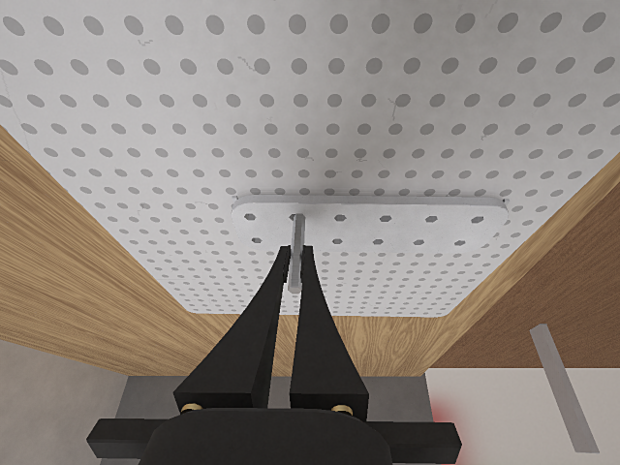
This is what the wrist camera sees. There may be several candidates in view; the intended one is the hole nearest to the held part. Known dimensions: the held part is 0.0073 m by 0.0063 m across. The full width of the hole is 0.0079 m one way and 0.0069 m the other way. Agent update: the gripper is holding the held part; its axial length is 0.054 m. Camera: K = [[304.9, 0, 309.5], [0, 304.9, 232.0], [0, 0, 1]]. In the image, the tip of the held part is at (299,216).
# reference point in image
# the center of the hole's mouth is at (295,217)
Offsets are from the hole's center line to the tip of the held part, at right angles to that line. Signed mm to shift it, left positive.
2.7 mm
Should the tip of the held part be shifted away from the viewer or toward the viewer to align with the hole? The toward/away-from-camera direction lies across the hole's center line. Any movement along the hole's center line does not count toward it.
away
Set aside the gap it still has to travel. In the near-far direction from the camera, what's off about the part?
It's too near the camera.
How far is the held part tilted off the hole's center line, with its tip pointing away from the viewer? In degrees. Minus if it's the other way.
+10.7
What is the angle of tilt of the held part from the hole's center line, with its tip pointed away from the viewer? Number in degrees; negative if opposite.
+10.7
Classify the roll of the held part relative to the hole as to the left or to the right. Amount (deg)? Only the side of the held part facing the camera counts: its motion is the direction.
Unclear from this view: probably between 27.0 degrees left and 7.0 degrees right. A closer look or another angle would help.
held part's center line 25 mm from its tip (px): (297,247)
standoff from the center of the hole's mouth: 1.9 mm
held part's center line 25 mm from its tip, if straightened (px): (297,252)
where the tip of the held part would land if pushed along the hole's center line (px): (299,214)
